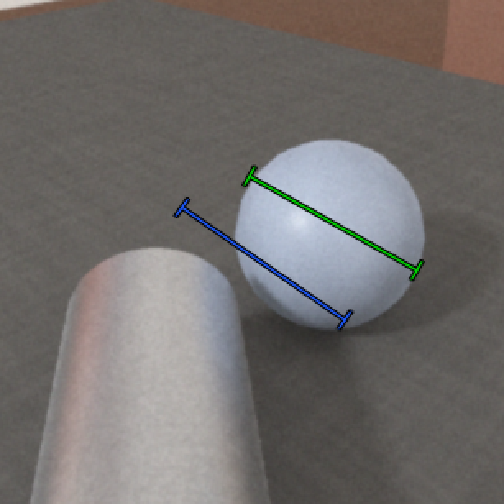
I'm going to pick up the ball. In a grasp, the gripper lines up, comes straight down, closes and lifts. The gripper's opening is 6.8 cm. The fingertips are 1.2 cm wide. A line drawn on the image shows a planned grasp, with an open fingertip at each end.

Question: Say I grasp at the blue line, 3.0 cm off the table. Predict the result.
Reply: It slips out as the fingers close.
